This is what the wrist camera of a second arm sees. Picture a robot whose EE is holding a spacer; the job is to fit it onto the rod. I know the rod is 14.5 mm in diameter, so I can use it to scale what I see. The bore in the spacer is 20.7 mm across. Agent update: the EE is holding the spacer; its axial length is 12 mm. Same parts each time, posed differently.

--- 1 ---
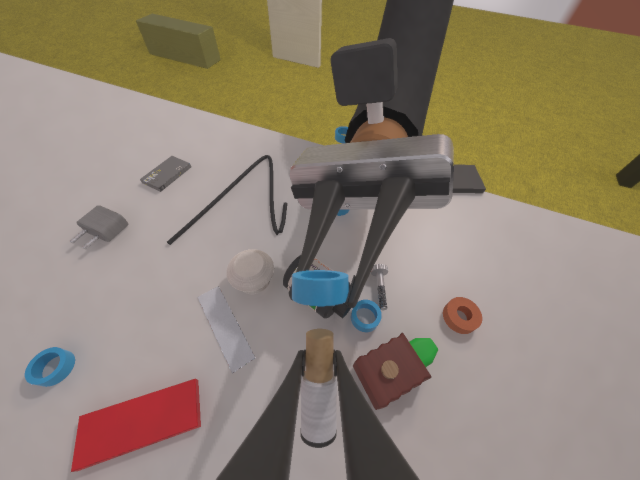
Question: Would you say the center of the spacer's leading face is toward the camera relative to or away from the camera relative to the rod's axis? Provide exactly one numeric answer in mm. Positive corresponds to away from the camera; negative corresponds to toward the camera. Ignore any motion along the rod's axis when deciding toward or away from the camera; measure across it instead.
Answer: 0.0
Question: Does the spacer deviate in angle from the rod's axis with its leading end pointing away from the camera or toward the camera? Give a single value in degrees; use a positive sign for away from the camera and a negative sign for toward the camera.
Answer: 0
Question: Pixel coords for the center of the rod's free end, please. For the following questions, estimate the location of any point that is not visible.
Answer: (319, 333)
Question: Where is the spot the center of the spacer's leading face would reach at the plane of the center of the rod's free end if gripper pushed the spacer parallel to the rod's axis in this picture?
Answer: (319, 333)
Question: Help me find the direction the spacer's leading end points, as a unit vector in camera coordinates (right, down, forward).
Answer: [-0.01, 1.00, 0.04]
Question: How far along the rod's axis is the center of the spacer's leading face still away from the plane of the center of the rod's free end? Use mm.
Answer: 18.9 mm

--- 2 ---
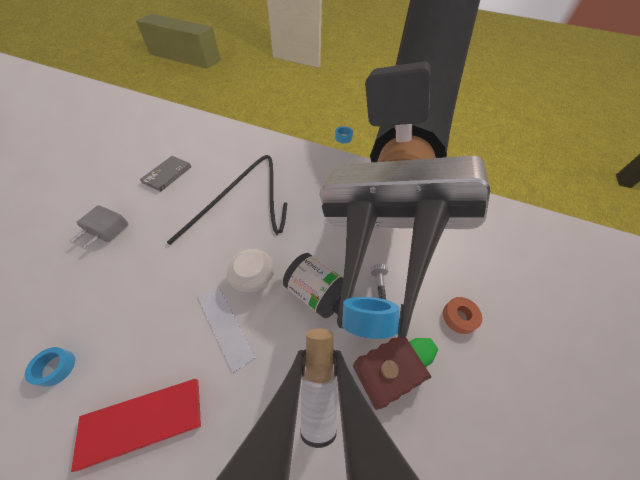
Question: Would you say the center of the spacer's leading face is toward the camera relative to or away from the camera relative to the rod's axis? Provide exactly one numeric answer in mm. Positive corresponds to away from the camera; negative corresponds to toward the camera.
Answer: 3.3
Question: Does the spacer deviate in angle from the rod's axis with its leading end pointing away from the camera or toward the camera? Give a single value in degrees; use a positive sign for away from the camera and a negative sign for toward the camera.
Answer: 1
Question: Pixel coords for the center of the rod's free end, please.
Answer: (319, 333)
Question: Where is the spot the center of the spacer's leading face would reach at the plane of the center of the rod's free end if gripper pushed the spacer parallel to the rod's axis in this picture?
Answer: (369, 333)
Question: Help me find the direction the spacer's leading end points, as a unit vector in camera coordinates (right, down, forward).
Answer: [-0.05, 1.00, 0.05]
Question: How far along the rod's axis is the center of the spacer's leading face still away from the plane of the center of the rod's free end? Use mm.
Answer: 3.2 mm

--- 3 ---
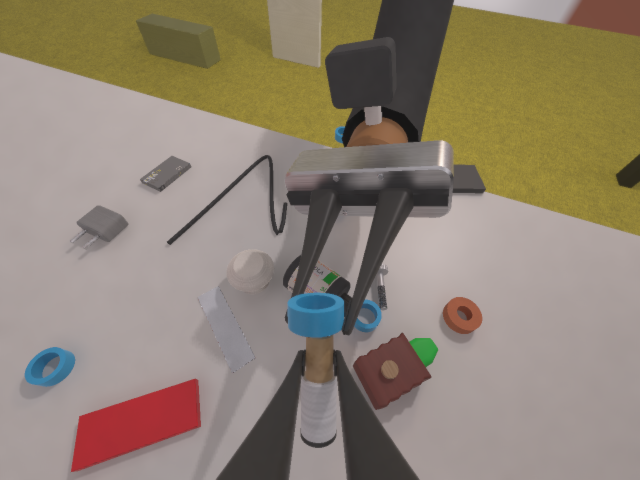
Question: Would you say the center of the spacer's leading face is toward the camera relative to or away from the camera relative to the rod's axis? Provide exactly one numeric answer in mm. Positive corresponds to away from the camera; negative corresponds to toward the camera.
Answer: -0.1
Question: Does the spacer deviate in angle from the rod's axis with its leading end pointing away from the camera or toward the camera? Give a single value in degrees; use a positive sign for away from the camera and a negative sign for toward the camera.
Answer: 5
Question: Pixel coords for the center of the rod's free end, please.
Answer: (319, 333)
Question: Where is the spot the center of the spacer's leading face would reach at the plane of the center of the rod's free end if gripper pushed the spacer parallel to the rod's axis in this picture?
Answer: (315, 333)
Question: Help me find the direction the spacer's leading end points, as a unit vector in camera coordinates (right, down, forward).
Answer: [0.00, 0.99, 0.12]
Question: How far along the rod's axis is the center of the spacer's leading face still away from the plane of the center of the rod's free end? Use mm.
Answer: 5.0 mm

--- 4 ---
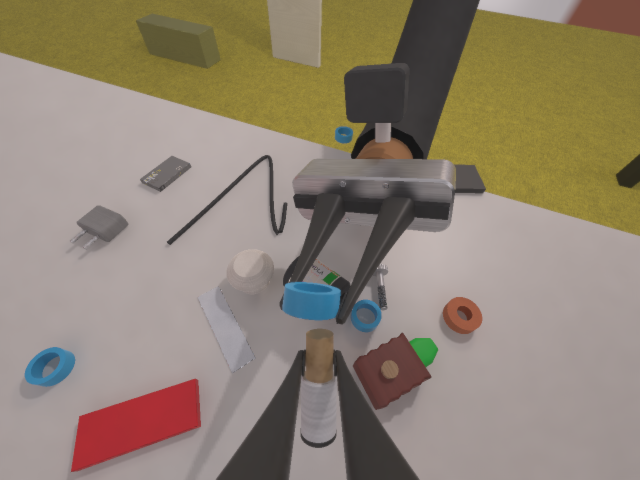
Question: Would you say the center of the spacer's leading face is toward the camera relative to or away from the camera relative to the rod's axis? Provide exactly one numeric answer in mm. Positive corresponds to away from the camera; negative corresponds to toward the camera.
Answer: -0.2
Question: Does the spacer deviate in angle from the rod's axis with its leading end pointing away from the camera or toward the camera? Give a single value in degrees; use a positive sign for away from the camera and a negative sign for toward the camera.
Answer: -2
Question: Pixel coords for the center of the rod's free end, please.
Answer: (319, 333)
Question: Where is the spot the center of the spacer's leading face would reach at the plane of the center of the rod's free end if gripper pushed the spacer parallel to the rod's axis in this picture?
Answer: (310, 333)
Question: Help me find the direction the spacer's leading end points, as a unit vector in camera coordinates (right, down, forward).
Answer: [-0.11, 0.99, 0.00]
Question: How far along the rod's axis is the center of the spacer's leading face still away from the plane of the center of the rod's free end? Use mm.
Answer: 12.0 mm

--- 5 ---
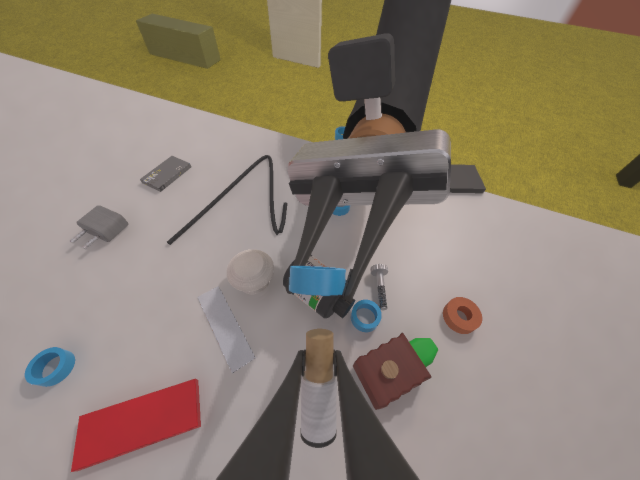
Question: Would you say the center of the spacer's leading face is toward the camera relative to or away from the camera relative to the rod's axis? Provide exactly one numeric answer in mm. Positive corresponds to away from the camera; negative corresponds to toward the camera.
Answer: 0.6
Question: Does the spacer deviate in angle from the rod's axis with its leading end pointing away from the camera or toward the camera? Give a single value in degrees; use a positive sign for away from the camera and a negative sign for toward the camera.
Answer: -6
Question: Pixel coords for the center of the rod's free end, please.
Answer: (319, 333)
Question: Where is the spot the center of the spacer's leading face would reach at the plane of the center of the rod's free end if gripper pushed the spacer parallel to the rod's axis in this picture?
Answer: (316, 333)
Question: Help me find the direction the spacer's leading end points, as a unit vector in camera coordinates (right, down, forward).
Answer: [-0.05, 1.00, -0.07]
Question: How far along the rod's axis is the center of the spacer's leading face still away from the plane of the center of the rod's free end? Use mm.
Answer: 22.3 mm

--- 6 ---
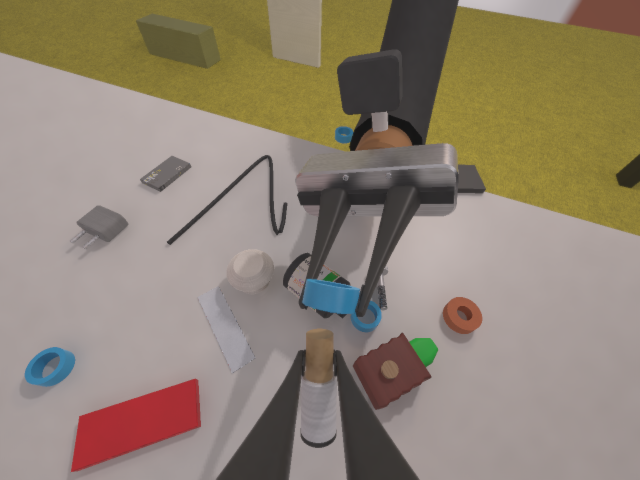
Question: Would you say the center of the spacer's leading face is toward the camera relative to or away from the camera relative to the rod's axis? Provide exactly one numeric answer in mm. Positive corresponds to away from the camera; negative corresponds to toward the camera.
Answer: 4.0
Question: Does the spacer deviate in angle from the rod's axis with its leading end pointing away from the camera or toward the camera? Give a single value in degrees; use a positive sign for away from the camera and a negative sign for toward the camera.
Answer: -7
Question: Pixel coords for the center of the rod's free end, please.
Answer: (319, 333)
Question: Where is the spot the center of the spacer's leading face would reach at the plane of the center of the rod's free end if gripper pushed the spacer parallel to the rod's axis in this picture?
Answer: (328, 331)
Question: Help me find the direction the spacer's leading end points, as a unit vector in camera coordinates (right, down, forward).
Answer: [-0.17, 0.98, -0.09]
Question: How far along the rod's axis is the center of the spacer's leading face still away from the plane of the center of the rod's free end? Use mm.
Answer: 13.1 mm
